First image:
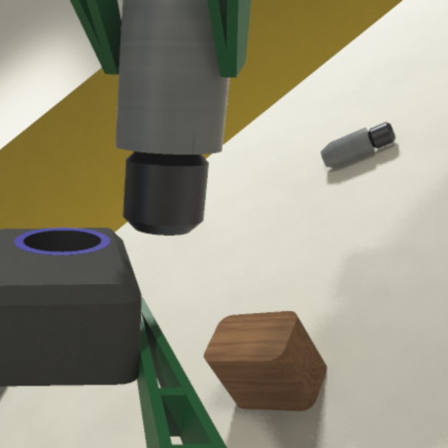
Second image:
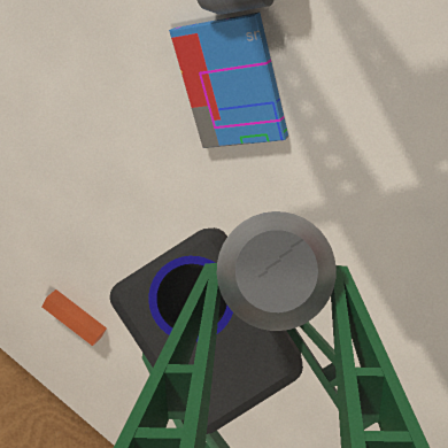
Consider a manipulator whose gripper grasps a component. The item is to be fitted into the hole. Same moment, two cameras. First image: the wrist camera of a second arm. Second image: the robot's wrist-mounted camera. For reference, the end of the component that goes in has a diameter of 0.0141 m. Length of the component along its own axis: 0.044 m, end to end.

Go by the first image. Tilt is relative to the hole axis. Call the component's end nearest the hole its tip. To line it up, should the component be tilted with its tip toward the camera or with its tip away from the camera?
Tilt it 3° with its tip away from the camera.

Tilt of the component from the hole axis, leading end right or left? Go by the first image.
Left

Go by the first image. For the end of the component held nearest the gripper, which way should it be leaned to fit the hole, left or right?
left

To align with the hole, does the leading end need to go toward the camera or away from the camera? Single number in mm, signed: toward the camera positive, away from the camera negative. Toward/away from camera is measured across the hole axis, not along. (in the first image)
-2.5

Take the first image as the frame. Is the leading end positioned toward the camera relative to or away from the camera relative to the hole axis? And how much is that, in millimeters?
2.5 mm toward

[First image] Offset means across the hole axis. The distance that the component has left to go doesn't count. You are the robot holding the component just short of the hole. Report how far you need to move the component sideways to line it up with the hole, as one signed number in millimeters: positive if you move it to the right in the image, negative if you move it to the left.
-17.8 mm

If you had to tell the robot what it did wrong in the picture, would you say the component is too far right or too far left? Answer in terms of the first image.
I'd say it's too far right.

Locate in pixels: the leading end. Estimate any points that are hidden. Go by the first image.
(162, 229)

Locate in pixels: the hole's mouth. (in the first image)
(62, 240)

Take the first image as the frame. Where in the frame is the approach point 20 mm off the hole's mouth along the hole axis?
(61, 128)

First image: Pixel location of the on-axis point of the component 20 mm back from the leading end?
(170, 111)

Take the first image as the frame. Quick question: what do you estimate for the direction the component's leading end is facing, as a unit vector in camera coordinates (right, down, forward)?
[-0.03, 0.94, 0.33]

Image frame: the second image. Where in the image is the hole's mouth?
(192, 299)

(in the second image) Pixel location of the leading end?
(275, 270)

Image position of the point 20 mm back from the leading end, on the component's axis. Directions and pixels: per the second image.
(276, 270)

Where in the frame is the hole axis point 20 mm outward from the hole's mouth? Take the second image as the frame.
(179, 310)

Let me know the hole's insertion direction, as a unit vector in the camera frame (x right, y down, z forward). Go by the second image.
[-0.01, -0.07, 1.00]

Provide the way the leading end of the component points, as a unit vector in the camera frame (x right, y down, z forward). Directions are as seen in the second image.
[-0.02, -0.01, 1.00]

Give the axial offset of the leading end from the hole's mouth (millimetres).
3.0

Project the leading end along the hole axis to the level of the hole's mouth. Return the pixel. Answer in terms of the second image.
(275, 269)

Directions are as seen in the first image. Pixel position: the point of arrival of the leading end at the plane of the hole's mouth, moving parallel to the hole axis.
(161, 245)
